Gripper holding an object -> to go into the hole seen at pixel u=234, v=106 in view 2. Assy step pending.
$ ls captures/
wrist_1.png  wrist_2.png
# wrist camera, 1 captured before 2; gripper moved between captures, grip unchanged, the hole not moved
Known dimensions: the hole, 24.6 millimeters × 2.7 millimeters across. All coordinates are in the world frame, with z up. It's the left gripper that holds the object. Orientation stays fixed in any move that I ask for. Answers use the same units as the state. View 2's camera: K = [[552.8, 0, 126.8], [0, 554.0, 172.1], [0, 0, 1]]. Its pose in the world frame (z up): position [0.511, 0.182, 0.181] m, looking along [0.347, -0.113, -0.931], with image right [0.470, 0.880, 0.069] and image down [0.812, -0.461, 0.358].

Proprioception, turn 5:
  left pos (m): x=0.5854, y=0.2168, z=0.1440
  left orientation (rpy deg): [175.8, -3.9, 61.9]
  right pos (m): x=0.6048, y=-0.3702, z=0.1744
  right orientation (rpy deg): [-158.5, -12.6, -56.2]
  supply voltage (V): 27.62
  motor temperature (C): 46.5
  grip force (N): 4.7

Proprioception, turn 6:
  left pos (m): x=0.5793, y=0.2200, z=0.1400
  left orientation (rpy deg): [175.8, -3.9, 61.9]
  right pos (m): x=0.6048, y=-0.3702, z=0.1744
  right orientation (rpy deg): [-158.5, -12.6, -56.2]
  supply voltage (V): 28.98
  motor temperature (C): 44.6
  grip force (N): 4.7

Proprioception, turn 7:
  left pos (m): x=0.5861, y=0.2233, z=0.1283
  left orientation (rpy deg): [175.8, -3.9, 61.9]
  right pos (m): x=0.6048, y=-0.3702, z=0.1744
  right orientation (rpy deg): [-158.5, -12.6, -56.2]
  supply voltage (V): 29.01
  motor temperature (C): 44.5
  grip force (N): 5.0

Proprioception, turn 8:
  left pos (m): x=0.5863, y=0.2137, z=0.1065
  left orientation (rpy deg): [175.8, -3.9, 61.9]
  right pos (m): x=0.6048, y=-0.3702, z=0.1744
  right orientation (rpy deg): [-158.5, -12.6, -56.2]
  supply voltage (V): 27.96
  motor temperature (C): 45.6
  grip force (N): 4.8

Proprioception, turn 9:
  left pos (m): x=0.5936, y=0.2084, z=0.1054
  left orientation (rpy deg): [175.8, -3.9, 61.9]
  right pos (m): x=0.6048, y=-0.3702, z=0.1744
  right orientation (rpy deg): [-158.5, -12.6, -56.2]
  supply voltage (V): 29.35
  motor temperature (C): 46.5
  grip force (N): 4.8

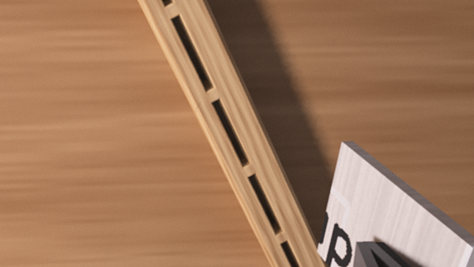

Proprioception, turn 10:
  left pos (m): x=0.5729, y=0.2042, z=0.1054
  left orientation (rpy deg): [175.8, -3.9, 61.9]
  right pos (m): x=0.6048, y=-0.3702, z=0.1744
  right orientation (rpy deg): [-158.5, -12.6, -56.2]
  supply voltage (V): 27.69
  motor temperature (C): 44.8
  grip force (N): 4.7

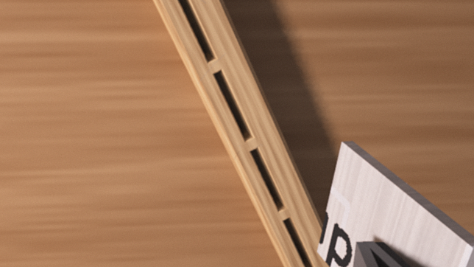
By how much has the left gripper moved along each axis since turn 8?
x=-0.0134, y=-0.0095, z=-0.0011
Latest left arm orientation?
[175.8, -3.9, 61.9]
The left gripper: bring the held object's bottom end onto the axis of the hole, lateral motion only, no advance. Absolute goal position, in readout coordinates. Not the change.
x=0.5734, y=0.2034, z=0.1054
